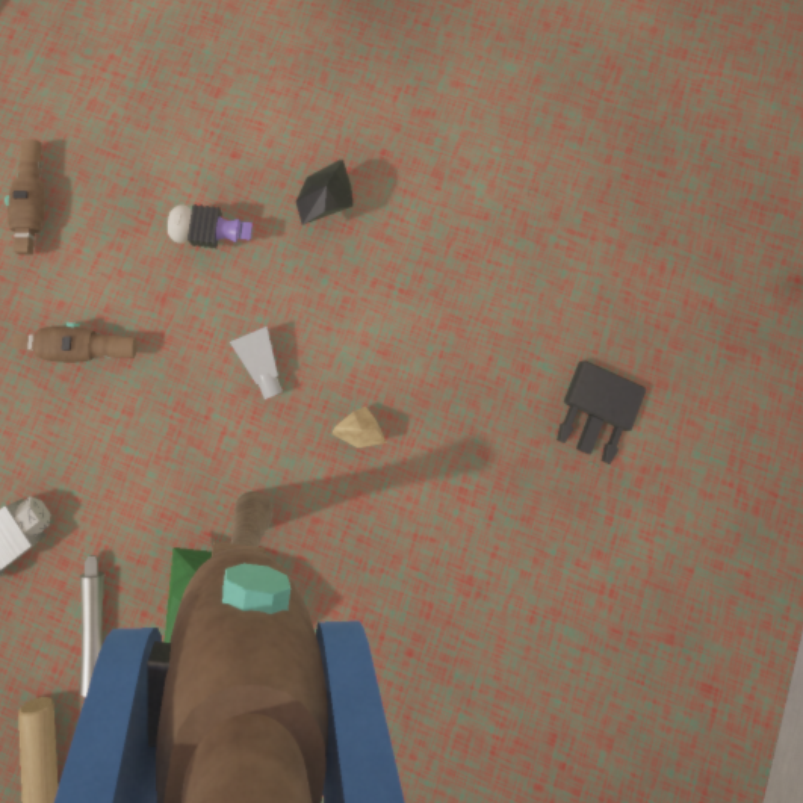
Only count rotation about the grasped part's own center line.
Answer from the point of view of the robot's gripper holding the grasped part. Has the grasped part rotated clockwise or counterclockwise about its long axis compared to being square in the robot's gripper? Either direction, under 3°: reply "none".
Clockwise
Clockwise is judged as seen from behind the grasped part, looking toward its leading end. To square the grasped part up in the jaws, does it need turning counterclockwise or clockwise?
Counterclockwise
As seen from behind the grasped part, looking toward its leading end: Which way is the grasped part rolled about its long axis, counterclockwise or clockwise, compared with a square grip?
Clockwise
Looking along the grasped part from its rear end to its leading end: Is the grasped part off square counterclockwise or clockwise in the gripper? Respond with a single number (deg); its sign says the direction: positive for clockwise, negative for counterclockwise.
+10
